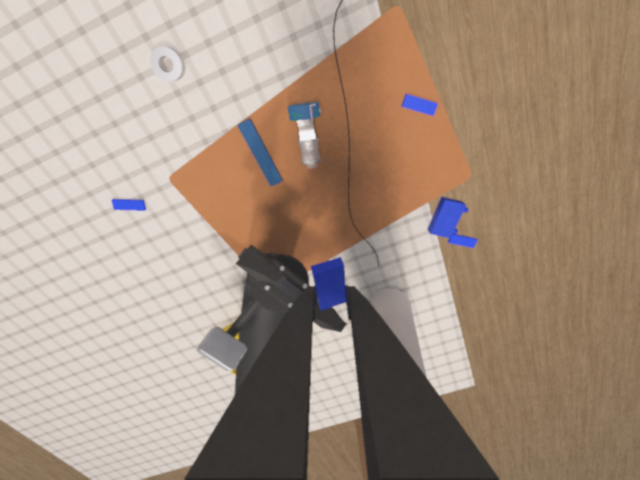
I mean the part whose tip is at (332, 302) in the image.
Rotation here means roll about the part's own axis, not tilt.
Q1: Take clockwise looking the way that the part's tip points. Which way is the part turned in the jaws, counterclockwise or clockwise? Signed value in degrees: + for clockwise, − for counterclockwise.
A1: -17
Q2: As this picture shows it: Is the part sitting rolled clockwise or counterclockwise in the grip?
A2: Counterclockwise
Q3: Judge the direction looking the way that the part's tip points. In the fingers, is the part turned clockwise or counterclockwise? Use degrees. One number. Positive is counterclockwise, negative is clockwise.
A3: 17
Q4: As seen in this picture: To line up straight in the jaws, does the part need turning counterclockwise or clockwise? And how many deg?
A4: Clockwise, 17°
